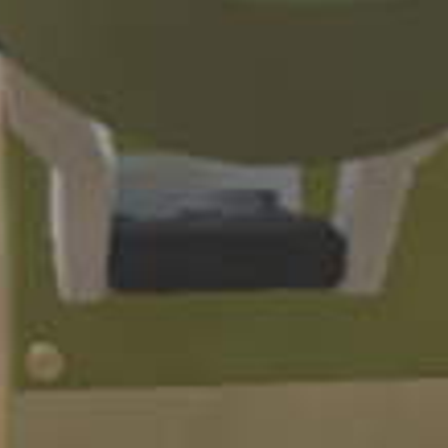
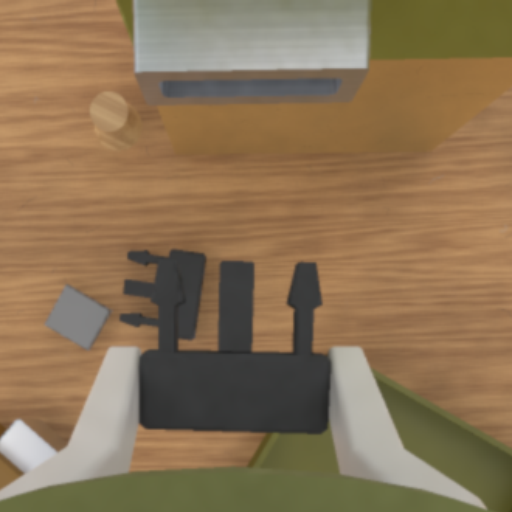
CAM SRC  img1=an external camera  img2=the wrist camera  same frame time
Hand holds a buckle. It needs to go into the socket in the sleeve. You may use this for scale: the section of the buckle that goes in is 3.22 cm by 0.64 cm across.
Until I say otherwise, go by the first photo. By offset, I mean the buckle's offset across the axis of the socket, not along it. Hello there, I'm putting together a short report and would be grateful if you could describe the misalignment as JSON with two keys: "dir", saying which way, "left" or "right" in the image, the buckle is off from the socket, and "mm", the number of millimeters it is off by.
{"dir": "left", "mm": 2.2}
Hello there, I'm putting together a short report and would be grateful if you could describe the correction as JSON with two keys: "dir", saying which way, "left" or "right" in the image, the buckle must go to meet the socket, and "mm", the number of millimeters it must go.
{"dir": "right", "mm": 2.2}
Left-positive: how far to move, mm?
-2.2 mm
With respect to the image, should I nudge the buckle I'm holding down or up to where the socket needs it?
down
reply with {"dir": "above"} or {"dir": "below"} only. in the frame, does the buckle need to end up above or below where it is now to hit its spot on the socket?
{"dir": "below"}
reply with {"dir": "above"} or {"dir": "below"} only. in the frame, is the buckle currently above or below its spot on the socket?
{"dir": "above"}
